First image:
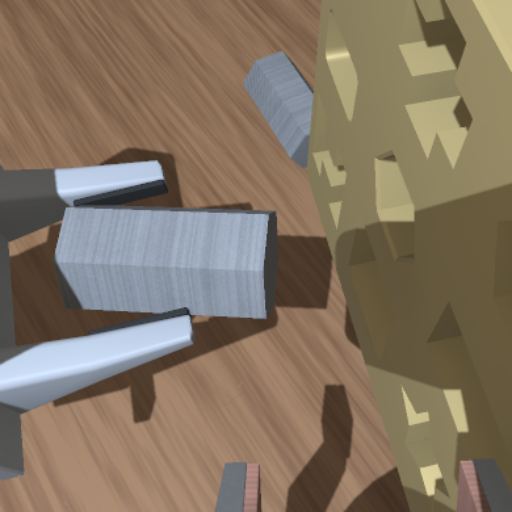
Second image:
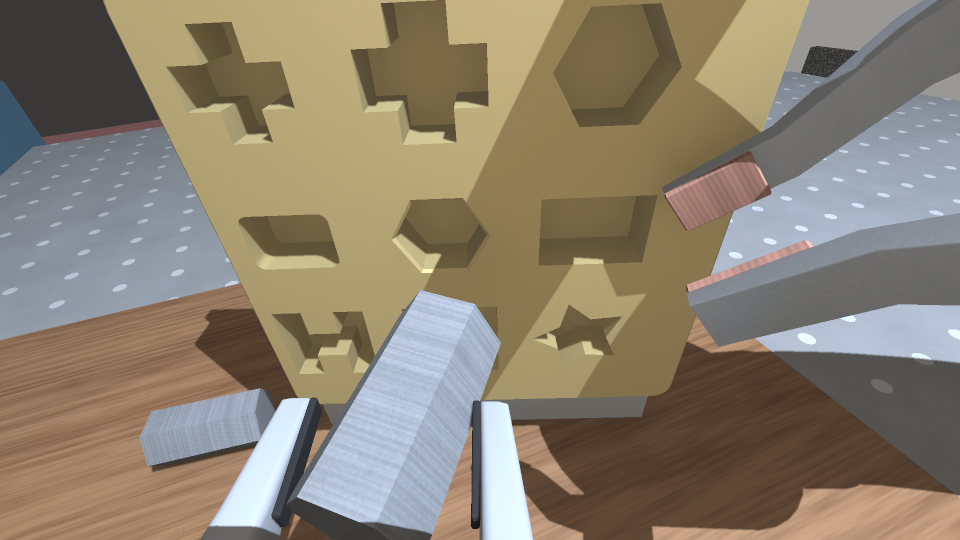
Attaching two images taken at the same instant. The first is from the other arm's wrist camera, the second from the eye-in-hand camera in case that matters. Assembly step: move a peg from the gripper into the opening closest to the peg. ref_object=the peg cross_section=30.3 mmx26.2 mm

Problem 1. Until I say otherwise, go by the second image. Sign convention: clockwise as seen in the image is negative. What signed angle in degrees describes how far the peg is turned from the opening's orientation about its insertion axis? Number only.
-5
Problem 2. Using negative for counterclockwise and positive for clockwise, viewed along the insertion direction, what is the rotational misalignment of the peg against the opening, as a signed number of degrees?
+5°
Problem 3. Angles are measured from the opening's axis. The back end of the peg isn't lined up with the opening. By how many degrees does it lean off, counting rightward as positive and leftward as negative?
-17°
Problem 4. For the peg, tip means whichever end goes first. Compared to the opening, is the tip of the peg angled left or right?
Right.
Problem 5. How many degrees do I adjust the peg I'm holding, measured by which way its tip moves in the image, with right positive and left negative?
-17°
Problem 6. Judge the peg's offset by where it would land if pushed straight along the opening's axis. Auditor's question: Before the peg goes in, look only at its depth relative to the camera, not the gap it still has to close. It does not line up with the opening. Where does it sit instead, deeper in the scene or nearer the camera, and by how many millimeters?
Deeper in the scene, 8.3 mm
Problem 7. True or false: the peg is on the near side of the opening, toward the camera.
False
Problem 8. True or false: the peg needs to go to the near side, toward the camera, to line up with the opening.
True
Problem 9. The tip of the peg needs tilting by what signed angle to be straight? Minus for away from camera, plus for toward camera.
-9°
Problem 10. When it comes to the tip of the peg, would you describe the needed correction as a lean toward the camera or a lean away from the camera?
Away
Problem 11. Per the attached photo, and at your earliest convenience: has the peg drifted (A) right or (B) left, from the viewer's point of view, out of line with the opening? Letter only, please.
A
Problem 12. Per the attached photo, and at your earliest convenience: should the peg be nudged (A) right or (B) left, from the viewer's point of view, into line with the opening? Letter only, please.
B
